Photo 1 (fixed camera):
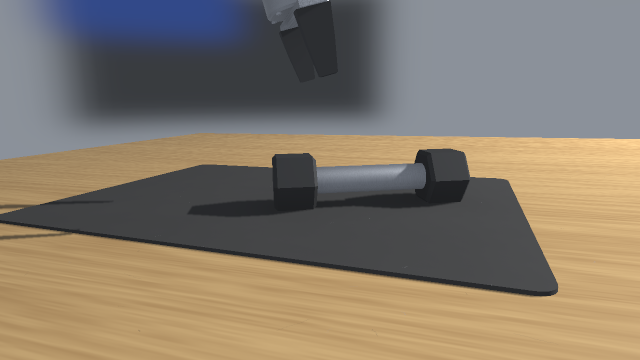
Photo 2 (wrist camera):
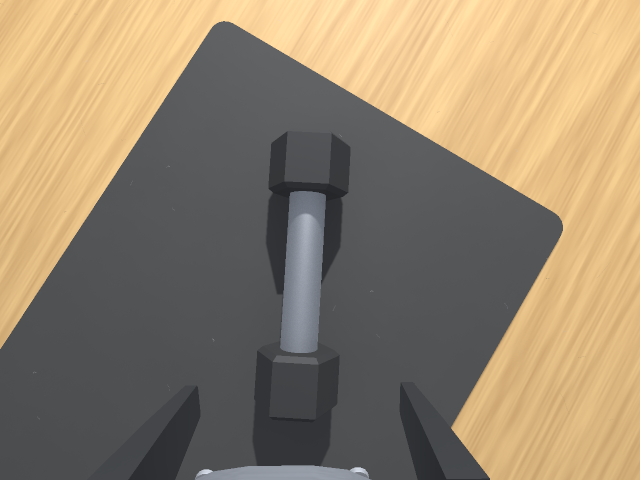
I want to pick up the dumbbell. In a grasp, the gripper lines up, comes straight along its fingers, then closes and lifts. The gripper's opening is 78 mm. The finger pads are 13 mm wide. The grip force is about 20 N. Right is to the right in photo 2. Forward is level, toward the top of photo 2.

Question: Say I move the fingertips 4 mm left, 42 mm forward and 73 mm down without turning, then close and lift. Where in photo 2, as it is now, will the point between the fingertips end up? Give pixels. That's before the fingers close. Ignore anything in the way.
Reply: (300, 279)

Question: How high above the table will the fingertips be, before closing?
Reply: 38 mm

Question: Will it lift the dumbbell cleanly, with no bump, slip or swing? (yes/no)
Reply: no

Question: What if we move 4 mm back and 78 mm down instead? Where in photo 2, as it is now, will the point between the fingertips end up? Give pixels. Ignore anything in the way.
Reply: (307, 354)

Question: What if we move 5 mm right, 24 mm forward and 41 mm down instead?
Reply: (314, 319)

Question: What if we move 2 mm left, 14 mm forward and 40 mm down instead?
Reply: (300, 339)

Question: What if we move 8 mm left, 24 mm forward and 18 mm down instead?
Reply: (284, 328)
